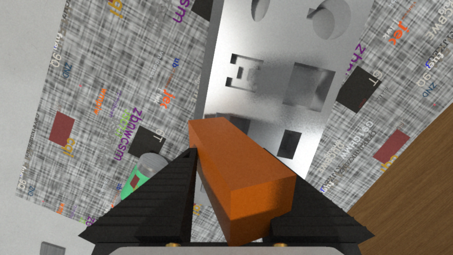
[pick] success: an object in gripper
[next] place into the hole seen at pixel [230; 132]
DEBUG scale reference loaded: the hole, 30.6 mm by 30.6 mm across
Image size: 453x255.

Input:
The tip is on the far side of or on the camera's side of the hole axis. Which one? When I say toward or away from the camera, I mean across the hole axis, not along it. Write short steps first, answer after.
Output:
Tip at [206, 135], hole at [230, 132]
Gap along the axis ≈ 26.7 mm
Pushed straight in, it lands at [210, 125]
Its miss has a component of 4.0 px towards the camera
Scale that way ≈ 1.06 px/mm
Offset = 4.0 / 1.06 = 3.8 mm
Answer: camera's side
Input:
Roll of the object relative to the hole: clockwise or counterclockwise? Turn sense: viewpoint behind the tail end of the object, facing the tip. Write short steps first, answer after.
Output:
Across its tip, its midline runs from [189, 137] to [223, 133]
Matched to the hole, that would run from [189, 134] to [223, 136]
So it's rolled about 12° counterclockwise
Answer: counterclockwise
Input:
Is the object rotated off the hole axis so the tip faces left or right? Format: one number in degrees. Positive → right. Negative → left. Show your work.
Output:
Tip at [206, 135]
50 mm back along its center line: [231, 169]
If it were straight, that would be at [195, 168]
The difference has a component of 36.2 px right
At about 1.94 px/mm, that's 36.2 / 1.94 = 18.7 mm
Its tail end leans asin(18.7 / 50) = 22° that way, so its tip points left
Answer: -22
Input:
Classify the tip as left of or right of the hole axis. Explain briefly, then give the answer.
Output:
Tip at [206, 135], hole at [230, 132]
Gap along the axis ≈ 26.7 mm
Pushed straight in, it lands at [210, 125]
Its miss has a component of 20.9 px left
Scale that way ≈ 1.11 px/mm
Offset = 20.9 / 1.11 = 18.8 mm
Answer: left
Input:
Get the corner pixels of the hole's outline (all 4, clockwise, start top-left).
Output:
[216, 112], [250, 120], [242, 151], [210, 144]
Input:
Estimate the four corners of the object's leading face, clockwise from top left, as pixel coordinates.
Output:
[187, 120], [223, 116], [223, 148], [190, 154]
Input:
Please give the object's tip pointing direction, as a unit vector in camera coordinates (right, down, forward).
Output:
[-0.36, -0.32, 0.88]
